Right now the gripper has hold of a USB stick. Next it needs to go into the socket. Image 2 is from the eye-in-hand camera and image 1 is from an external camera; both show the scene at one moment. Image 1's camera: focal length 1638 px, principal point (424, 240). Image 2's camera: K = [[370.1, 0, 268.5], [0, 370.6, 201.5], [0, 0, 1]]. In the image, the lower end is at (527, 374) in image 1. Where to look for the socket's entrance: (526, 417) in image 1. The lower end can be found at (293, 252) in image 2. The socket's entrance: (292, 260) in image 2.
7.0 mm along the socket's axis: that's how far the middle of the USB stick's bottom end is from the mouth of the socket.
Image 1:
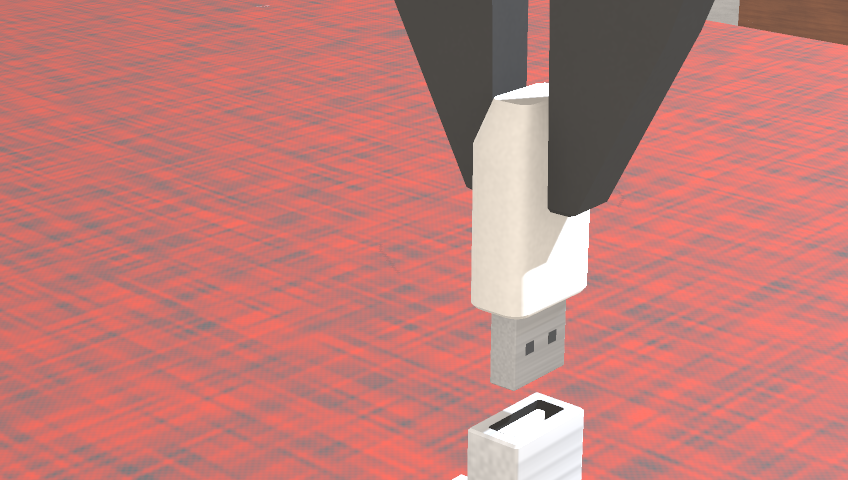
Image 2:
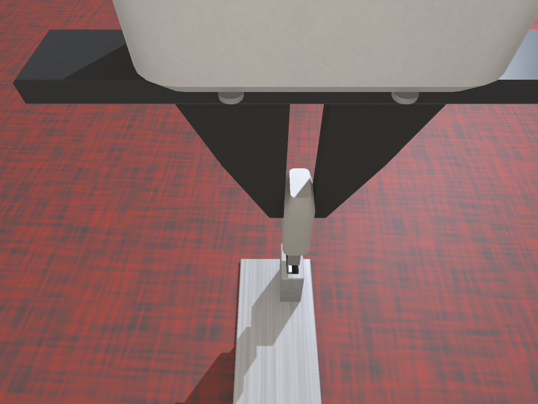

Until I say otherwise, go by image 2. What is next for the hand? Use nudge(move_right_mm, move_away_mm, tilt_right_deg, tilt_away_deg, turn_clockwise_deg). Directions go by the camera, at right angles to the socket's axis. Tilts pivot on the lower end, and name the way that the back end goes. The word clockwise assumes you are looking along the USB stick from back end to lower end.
nudge(-0.1, 0.2, 0, 0, 0)
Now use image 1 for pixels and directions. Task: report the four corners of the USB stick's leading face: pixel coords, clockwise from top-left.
(489, 383), (539, 357), (564, 365), (514, 392)
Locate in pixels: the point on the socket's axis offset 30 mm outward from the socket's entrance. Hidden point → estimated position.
(531, 223)
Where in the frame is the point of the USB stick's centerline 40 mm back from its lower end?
(534, 105)
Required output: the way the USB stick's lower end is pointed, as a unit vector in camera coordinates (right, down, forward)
[0.00, 0.94, 0.34]
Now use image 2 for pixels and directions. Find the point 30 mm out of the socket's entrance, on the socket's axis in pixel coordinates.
(296, 217)
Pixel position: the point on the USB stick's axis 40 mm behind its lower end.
(299, 185)
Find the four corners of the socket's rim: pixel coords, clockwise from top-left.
(285, 247), (297, 247), (298, 274), (286, 274)
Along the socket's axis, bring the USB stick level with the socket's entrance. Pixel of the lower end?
(292, 260)
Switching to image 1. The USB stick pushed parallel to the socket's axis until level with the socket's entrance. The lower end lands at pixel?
(526, 418)
